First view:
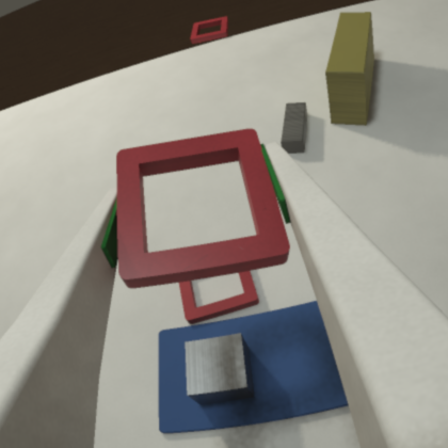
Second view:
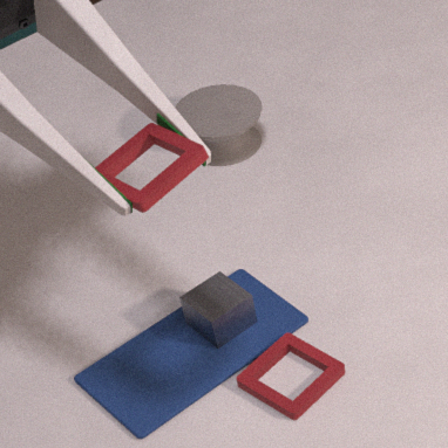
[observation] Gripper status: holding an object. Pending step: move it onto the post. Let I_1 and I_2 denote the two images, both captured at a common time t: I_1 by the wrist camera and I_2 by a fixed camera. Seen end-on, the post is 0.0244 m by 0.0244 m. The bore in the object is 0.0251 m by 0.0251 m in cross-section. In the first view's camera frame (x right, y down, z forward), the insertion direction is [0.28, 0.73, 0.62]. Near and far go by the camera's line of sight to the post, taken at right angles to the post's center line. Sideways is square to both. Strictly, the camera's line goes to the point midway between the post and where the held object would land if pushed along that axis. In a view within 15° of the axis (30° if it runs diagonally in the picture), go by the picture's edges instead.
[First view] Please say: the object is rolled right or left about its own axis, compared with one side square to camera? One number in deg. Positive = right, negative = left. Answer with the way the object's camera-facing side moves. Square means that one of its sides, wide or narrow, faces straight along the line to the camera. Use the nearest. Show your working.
Across its lower end, its midline runs from (122, 220) to (271, 196)
Square to the camera, that would run from (122, 222) to (270, 194)
So it's rolled about 2° left
Answer: -2

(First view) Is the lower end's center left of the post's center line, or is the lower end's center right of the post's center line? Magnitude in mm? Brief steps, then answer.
Lower end at (196, 209), post at (214, 364)
Gap along the axis ≈ 90.1 mm
Pushed straight on, it lands at (258, 342)
Its miss has a component of 48.8 px right
Scale that way ≈ 2.45 px/mm
Offset = 48.8 / 2.45 = 19.9 mm
Answer: right, 19.9 mm

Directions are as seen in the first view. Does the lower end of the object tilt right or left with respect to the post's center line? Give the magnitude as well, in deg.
left, 6 degrees

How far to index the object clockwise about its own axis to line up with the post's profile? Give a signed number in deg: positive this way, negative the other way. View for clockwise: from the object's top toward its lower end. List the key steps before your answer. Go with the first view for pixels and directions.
Across its lower end, its midline runs from (122, 220) to (271, 196)
Matched to the post, that would run from (122, 217) to (272, 199)
So it's rolled about 3° counterclockwise
Answer: 3

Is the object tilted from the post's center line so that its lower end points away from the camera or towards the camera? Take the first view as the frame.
away
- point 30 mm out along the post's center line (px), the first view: (193, 338)
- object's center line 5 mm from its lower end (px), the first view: (194, 198)
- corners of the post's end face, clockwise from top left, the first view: (185, 342), (240, 332), (247, 387), (187, 395)
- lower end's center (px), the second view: (150, 171)
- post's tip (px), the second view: (215, 296)
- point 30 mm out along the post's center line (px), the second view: (204, 249)
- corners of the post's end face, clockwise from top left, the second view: (179, 297), (219, 271), (252, 295), (211, 322)
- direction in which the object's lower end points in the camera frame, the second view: [0.22, 0.63, 0.74]
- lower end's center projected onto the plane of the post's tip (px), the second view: (192, 324)

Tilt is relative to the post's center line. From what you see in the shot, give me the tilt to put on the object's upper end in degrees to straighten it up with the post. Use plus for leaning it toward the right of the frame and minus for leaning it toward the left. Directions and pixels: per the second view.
13°

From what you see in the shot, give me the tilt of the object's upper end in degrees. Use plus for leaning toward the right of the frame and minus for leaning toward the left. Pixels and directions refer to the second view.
-13°
